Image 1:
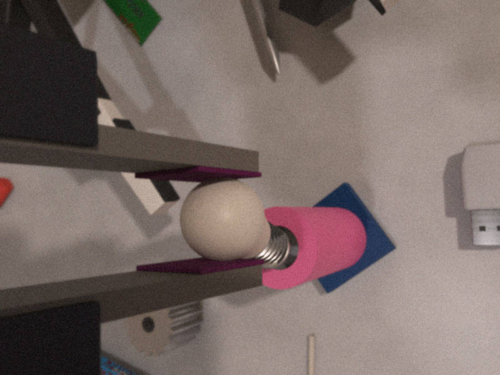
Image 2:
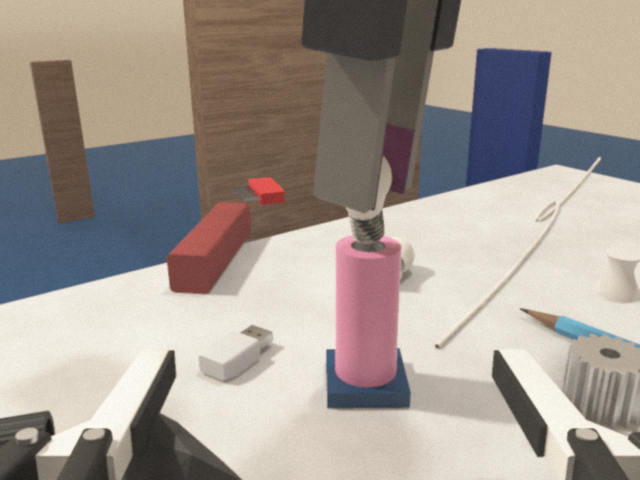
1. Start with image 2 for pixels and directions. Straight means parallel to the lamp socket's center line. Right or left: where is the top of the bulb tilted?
left

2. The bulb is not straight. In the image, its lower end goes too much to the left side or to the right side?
right

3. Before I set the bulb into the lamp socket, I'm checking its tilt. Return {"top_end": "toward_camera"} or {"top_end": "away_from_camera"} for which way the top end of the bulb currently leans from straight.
{"top_end": "toward_camera"}

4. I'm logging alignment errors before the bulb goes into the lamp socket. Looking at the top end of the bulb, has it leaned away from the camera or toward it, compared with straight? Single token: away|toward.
toward
